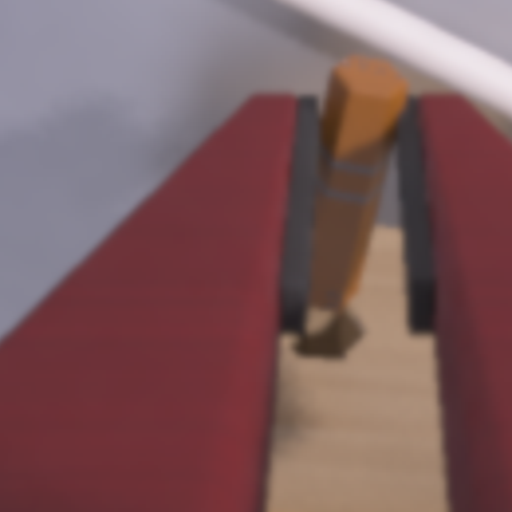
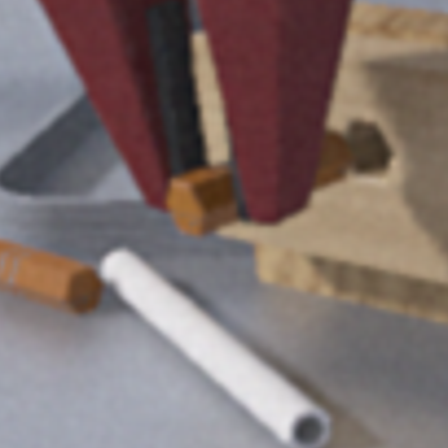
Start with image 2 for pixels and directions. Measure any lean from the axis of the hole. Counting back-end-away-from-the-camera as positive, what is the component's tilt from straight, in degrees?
6 degrees
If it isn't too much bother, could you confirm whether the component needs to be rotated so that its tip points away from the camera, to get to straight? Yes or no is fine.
Yes
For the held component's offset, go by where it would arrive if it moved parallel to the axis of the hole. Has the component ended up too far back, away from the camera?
No
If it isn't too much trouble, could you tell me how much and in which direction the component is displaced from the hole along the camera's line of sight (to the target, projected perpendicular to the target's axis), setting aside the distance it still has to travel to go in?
1 mm toward the camera
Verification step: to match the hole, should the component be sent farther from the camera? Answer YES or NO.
YES
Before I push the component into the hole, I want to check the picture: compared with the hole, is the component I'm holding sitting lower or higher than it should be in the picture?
higher
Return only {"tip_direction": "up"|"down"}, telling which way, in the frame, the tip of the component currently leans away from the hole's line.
{"tip_direction": "down"}
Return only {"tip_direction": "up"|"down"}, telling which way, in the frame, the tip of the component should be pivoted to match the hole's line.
{"tip_direction": "up"}
